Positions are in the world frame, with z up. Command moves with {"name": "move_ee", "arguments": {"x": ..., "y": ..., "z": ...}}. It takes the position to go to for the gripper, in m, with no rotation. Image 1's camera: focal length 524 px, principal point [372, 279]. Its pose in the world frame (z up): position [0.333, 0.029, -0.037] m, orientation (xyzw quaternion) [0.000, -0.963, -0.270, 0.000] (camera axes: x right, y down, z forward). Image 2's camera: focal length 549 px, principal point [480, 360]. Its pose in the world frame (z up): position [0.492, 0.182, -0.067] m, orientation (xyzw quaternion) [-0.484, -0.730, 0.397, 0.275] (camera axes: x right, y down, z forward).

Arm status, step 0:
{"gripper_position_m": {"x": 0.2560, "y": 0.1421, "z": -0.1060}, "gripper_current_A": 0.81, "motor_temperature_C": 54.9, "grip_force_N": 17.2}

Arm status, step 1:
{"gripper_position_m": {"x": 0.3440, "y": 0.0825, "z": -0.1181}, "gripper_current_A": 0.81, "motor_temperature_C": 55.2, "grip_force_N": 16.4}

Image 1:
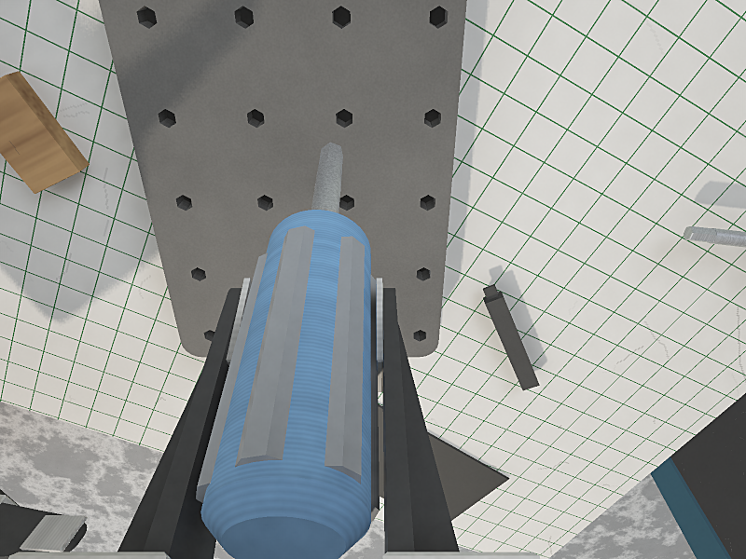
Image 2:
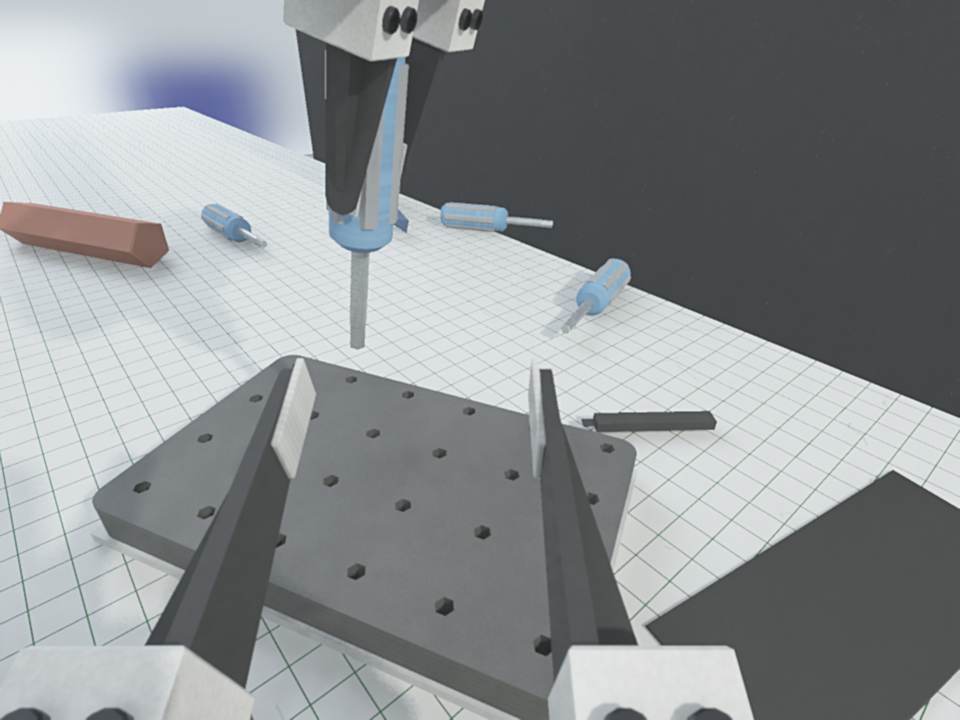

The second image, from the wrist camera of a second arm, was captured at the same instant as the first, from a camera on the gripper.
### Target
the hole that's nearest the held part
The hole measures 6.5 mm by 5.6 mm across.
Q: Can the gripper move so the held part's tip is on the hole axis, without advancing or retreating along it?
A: {"name": "move_ee", "arguments": {"x": 0.3428, "y": 0.0845, "z": -0.1181}}
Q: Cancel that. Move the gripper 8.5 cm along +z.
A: {"name": "move_ee", "arguments": {"x": 0.3440, "y": 0.0825, "z": -0.0331}}
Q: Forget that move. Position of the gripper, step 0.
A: {"x": 0.2560, "y": 0.1421, "z": -0.1060}
